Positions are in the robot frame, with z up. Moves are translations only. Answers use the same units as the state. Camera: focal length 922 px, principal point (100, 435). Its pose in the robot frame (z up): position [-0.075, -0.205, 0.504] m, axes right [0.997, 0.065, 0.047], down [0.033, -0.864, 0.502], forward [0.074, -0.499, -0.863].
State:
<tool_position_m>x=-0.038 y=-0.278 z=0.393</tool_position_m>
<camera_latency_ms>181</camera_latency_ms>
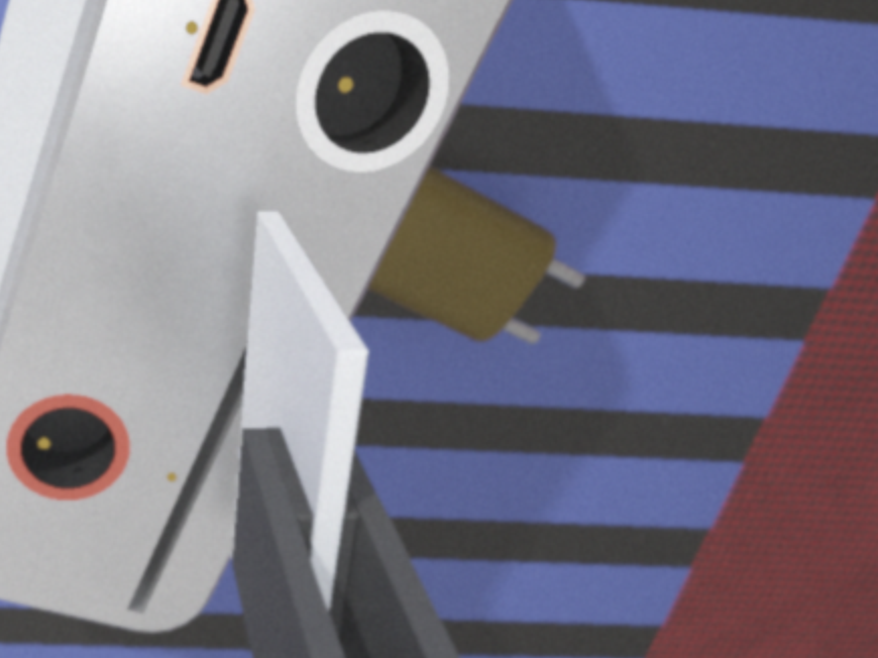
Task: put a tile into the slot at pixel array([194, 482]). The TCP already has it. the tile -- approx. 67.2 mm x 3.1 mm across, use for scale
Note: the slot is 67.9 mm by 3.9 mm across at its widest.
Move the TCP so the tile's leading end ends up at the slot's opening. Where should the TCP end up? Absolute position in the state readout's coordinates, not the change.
x=-0.045 y=-0.300 z=0.386
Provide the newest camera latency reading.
181 ms
